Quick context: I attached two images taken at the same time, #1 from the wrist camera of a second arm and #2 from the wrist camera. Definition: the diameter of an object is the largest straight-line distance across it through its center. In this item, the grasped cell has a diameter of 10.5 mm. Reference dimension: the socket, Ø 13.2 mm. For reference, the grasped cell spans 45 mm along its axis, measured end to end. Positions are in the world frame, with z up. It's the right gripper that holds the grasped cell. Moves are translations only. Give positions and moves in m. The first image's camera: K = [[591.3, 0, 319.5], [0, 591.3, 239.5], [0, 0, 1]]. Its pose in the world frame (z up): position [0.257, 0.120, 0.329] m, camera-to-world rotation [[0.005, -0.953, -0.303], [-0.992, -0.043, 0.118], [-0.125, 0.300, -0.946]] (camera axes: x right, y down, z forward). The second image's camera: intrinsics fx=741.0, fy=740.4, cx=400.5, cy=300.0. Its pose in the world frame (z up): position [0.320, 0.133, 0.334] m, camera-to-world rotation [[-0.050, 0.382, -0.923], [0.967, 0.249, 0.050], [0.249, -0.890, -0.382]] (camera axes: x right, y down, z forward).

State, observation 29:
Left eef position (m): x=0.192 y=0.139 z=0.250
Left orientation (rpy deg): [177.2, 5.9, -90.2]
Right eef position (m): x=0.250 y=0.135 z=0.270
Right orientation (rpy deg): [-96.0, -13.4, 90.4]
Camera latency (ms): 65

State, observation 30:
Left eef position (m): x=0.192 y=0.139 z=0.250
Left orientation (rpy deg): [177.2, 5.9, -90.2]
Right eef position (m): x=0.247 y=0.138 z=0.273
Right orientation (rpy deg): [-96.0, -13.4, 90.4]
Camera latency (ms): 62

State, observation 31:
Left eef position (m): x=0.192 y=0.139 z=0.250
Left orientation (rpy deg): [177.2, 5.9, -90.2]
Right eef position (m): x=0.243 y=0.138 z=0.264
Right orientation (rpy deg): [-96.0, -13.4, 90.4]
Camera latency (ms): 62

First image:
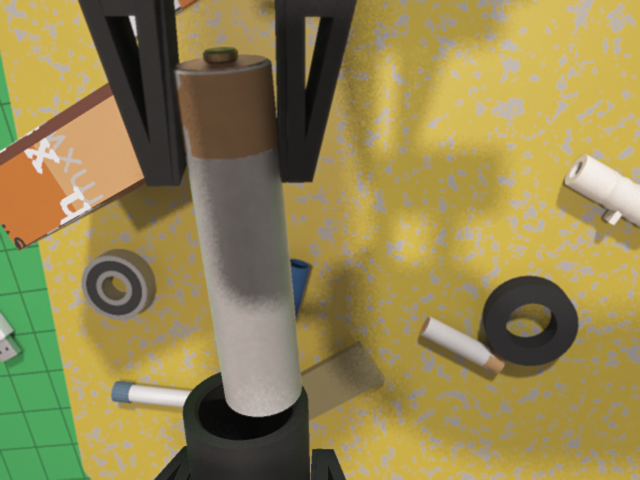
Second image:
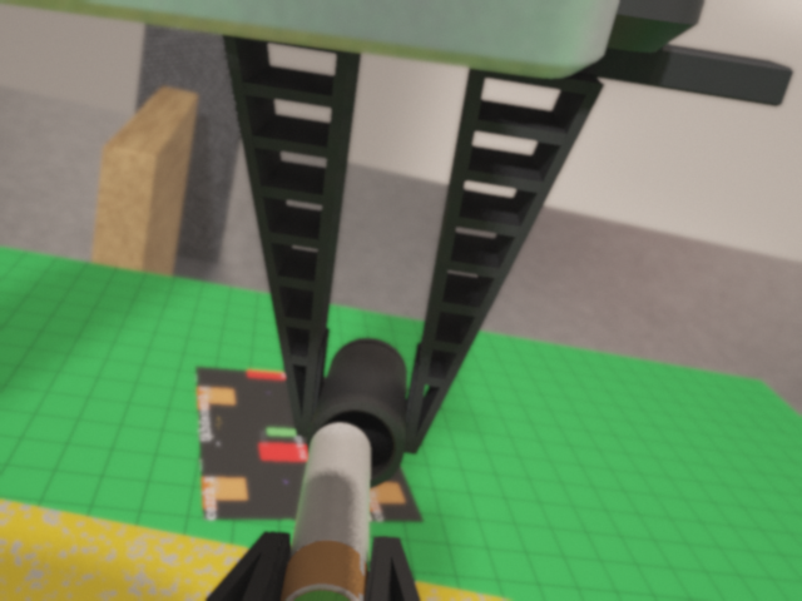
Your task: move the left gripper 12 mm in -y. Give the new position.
x=0.192 y=0.127 z=0.250
